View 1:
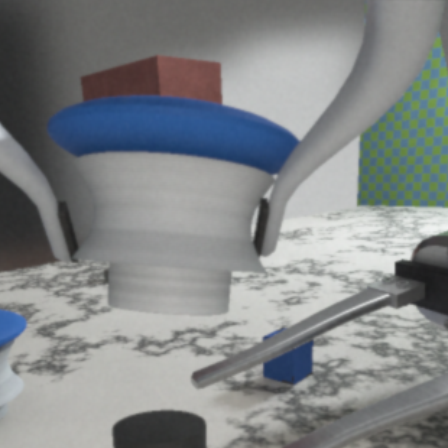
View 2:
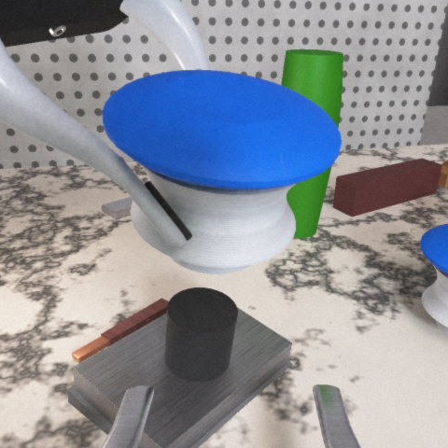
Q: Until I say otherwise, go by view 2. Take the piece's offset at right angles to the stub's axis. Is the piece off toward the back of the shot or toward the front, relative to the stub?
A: Toward the front

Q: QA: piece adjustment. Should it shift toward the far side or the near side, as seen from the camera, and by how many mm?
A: Far side, 4 mm

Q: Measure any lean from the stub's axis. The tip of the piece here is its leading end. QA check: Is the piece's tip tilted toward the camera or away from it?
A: The tip is tilted 6° away from the camera.

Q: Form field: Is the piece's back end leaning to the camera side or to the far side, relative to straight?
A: The back end leans 6° to the camera side.
